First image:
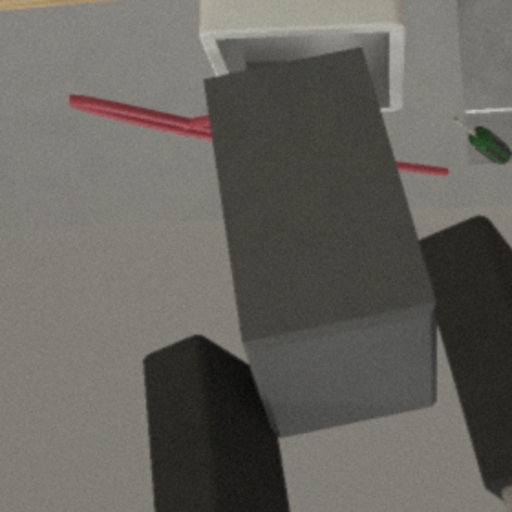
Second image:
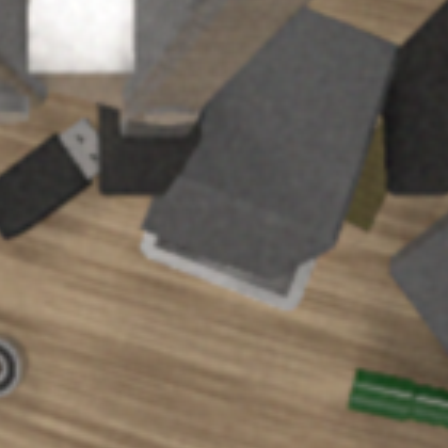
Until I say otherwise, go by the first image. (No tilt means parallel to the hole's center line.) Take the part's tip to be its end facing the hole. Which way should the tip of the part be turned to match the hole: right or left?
Right

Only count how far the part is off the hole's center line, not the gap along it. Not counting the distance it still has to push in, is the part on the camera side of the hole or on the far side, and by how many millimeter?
On the camera side, 1.5 mm.

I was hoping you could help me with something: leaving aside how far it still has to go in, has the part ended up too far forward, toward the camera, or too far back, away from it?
forward

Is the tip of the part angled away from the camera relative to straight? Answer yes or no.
yes

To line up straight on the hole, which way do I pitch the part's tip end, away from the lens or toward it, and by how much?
Toward the lens, 19°

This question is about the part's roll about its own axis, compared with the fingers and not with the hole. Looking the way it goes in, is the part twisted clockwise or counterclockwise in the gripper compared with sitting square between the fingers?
It's twisted clockwise in the gripper.

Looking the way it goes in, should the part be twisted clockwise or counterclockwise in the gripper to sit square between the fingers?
It should be twisted counterclockwise in the gripper.

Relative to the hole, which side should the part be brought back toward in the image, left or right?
Right

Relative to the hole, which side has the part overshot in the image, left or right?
Left
